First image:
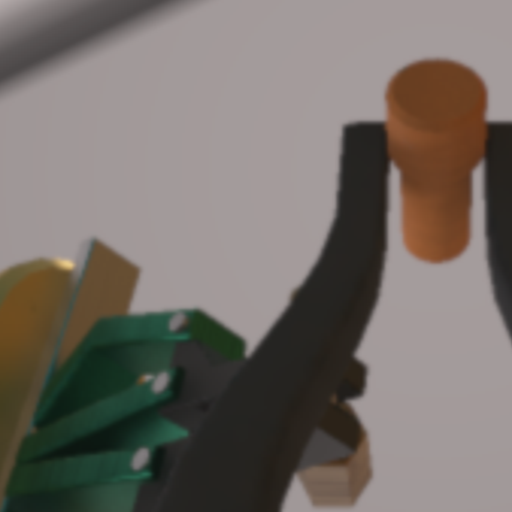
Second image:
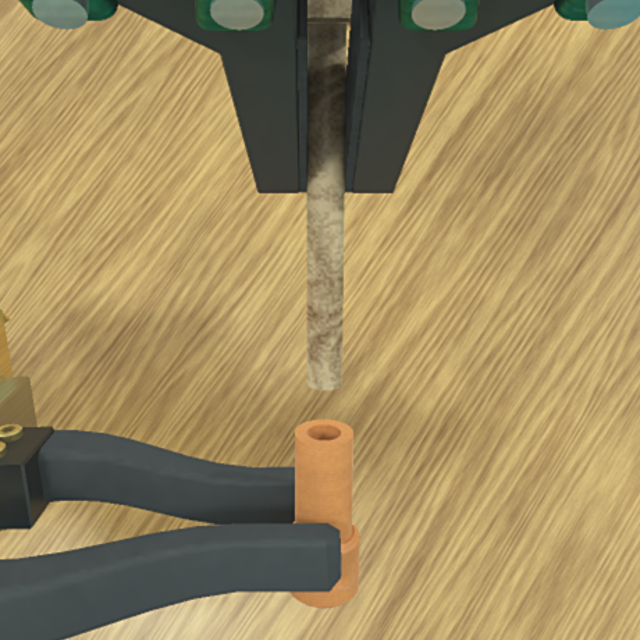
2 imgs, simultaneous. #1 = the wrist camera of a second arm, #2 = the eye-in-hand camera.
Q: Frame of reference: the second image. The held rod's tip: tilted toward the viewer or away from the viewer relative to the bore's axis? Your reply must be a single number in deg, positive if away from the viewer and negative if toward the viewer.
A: 0

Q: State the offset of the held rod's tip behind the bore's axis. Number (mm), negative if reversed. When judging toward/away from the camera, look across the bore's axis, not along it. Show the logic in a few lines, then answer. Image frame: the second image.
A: The second image: tip at (324, 383), bore at (324, 432)
The first image: tip at (305, 297), bore at (436, 235)
Let g be the gap along the axis, d the offset away from the second image's camera, and s the offset to the right in the second image
s ≈ 0.0 mm
In the second image it looks 7.0 mm out along the axis: 0.89 g + 0.45 d = 7.0
In the first image it looks -22.1 mm across the axis (right is positive): 1.0 d + 0.05 s = -22.1
Solving: g = 19.0 mm, d = -22.1 mm
So: -22.1
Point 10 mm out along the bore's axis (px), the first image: (436, 272)
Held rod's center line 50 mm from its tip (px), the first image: (327, 432)
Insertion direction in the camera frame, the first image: [0.00, -0.64, -0.77]
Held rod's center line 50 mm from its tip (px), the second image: (326, 24)
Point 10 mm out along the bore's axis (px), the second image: (324, 380)
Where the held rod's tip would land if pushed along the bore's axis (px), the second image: (323, 499)
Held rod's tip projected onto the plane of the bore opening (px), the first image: (293, 229)
